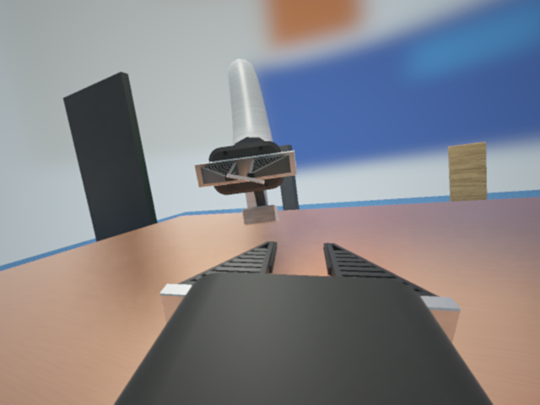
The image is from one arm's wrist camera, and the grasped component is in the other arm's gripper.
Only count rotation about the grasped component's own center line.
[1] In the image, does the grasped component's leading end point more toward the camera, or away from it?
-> Toward
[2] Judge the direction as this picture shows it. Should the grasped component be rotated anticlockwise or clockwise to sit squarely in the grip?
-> Anticlockwise
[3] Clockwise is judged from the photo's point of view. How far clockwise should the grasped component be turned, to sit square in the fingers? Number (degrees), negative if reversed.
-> -17.5
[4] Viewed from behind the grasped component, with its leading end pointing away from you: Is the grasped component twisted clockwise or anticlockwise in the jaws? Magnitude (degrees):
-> 17.5 degrees anticlockwise
